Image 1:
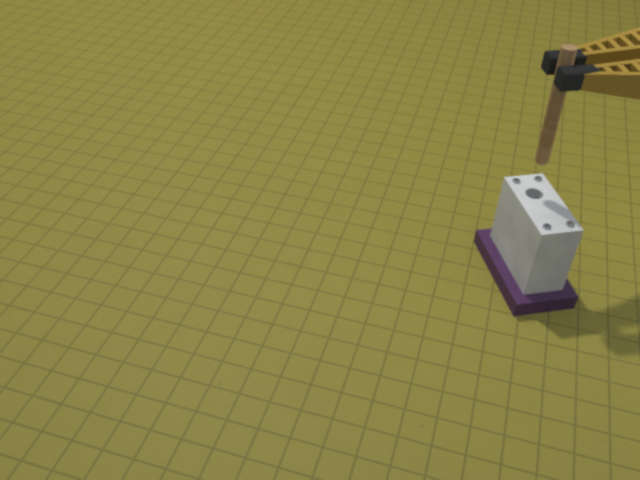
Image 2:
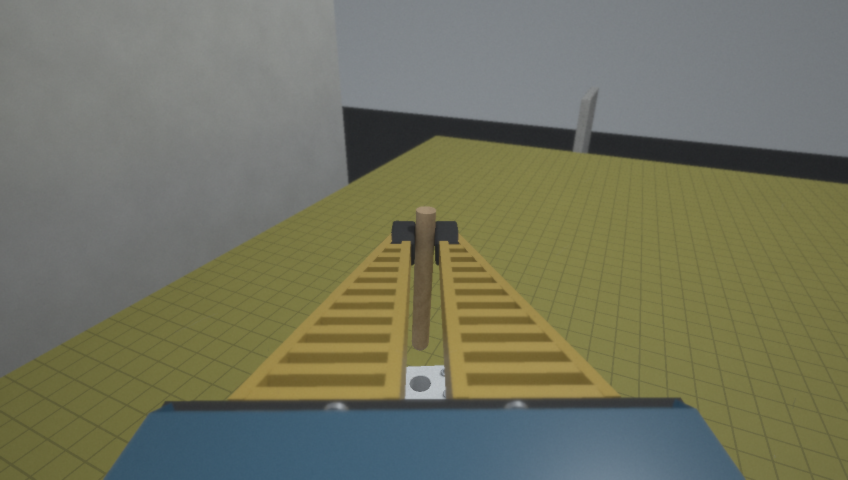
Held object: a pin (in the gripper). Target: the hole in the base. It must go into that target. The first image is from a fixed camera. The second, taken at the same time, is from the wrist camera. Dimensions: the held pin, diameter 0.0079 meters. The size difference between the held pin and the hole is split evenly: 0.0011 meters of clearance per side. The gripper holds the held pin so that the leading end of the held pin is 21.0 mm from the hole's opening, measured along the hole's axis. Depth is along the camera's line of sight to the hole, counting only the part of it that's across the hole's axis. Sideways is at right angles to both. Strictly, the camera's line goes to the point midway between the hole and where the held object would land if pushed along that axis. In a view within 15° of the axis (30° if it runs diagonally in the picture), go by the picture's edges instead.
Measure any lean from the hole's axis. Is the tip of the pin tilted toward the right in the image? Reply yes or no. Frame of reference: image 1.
yes
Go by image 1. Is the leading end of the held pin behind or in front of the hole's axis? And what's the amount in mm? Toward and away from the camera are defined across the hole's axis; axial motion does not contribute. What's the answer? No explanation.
in front, 0.5 mm
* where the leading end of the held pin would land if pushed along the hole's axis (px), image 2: (420, 381)
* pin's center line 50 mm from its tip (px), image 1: (560, 82)
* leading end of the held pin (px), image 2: (420, 348)
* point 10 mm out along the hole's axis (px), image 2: (420, 367)
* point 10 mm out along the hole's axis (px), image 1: (538, 179)
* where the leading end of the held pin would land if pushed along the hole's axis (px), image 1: (532, 193)
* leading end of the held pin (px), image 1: (540, 164)
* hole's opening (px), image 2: (420, 383)
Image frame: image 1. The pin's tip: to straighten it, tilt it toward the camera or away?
Away, by 2°.
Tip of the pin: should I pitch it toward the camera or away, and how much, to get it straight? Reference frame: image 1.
Away, 2°
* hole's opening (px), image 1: (534, 193)
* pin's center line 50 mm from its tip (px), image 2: (424, 253)
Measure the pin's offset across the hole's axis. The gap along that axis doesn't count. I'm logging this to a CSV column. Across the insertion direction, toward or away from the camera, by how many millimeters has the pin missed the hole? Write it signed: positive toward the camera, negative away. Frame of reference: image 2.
-1.0
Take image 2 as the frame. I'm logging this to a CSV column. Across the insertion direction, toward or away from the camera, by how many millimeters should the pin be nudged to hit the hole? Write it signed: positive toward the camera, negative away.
1.0
